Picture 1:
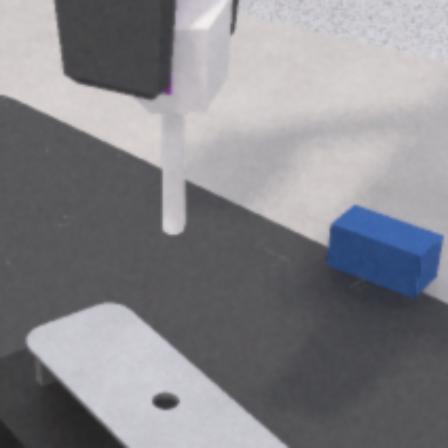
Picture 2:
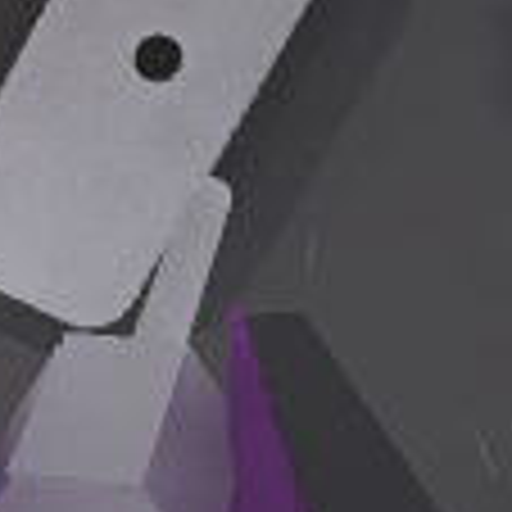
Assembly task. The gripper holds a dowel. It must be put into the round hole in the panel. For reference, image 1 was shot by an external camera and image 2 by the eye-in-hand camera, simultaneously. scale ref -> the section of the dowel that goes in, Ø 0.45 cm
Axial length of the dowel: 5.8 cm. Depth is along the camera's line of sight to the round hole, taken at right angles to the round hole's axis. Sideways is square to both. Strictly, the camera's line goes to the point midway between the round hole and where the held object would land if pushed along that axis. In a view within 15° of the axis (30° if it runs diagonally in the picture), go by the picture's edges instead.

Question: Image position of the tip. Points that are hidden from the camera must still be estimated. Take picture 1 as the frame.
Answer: (173, 227)
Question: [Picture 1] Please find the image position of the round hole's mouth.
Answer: (165, 401)
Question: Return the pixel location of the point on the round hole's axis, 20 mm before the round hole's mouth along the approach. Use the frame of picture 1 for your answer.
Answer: (167, 328)
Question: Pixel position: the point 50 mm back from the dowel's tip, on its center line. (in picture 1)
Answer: (174, 34)
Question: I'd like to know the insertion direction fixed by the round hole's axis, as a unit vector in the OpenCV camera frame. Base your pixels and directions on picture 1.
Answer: [-0.02, 0.81, 0.58]
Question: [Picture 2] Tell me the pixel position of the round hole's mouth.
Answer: (158, 58)
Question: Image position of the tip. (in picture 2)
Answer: (210, 194)
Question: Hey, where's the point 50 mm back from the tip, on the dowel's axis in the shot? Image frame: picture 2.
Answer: (101, 503)
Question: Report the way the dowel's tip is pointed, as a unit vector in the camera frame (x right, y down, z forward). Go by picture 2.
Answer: [0.30, -0.40, 0.87]
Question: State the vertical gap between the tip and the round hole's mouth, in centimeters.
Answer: 4.49 cm
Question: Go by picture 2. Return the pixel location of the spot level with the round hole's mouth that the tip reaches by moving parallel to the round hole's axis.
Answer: (163, 63)
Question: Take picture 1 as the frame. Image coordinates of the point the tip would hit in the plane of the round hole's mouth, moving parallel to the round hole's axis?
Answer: (169, 400)
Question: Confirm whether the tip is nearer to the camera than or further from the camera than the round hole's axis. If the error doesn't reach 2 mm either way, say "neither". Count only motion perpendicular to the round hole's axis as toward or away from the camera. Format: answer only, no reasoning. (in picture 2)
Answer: neither
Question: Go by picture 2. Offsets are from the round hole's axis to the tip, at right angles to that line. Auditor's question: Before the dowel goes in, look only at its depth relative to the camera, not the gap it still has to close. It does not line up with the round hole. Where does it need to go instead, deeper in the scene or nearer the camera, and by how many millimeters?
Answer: Nearer the camera, 0.7 mm
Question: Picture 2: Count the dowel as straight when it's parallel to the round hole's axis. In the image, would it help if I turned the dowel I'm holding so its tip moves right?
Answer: No
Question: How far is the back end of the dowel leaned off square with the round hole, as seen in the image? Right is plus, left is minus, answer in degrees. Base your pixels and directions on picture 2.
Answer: -18°
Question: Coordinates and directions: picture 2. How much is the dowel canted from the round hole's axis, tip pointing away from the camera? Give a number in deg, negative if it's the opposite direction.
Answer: -1
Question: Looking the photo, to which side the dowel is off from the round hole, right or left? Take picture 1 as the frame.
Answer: Right
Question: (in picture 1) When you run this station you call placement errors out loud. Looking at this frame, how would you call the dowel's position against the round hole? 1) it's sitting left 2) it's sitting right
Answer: 2
